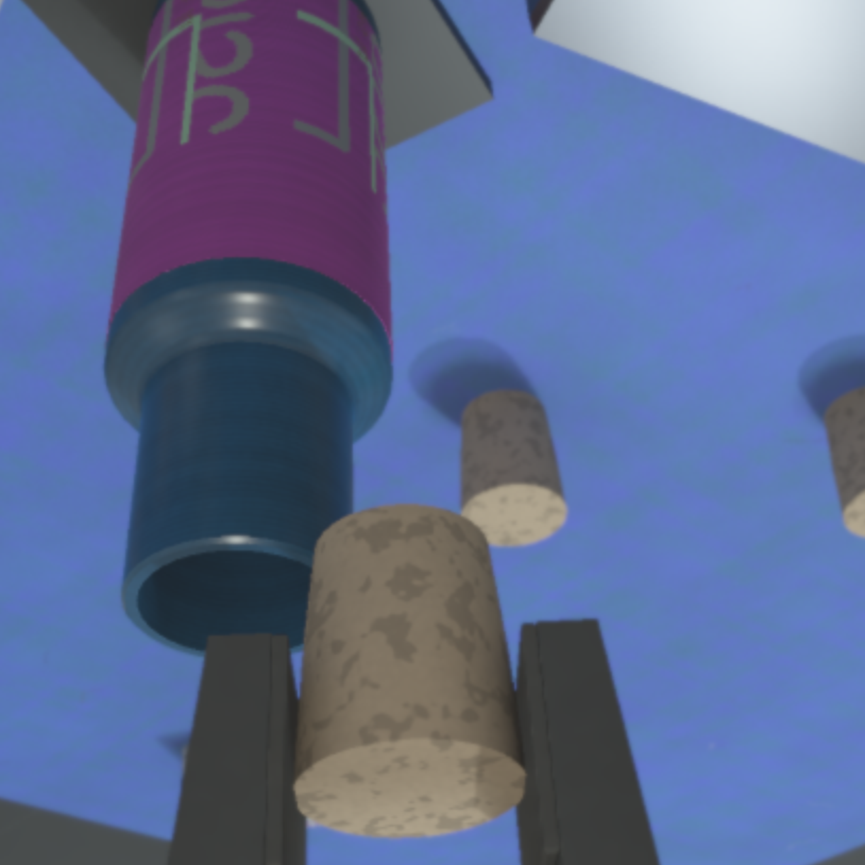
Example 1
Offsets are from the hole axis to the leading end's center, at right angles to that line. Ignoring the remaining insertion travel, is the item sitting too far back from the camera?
No.
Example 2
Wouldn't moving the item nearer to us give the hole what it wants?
No
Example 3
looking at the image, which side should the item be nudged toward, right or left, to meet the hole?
left
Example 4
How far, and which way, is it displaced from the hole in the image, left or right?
14.6 mm right
